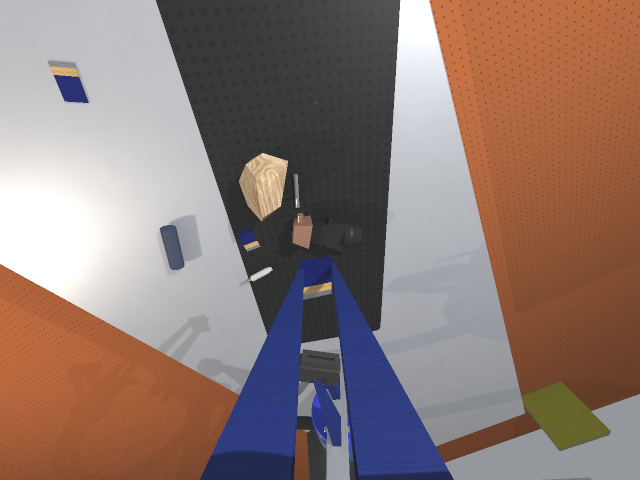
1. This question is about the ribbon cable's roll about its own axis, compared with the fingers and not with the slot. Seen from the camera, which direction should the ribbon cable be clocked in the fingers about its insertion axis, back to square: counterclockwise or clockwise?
clockwise
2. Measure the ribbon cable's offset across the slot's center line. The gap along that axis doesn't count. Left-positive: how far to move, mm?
-7.8 mm
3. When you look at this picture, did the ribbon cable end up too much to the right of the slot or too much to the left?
left
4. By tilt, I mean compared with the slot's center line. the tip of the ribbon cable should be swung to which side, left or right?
left
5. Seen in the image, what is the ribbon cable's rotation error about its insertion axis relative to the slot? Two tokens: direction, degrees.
anticlockwise 21
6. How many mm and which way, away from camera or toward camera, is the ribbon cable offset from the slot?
3.9 mm away from the camera.
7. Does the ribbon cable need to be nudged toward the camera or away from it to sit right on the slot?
Toward it
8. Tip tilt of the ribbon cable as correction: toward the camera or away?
As correction, the tip should be tilted 3° toward the camera.
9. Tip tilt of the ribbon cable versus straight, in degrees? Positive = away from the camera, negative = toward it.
+3°
